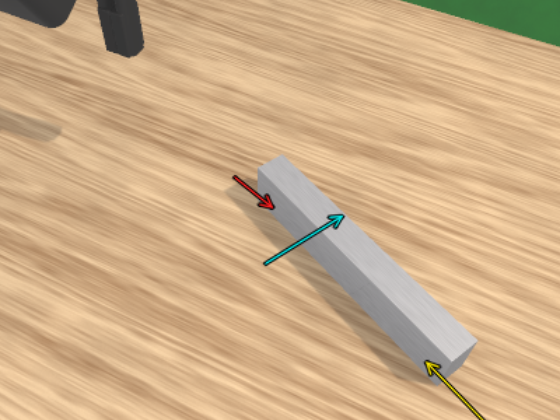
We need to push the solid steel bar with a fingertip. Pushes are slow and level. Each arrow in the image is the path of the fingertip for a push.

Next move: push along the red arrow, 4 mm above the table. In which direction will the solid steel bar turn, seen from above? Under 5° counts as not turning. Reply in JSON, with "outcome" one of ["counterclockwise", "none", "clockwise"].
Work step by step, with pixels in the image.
The push goes from [234, 177] to [271, 207].
In the image, it goes mostly right.
The center of mass is at [353, 260]. Projected to the push's height, it's at [351, 270].
The push's line passes through the center of mass.
Pushing right, through the center of mass, slides it with almost no turn.
Answer: {"outcome": "none"}
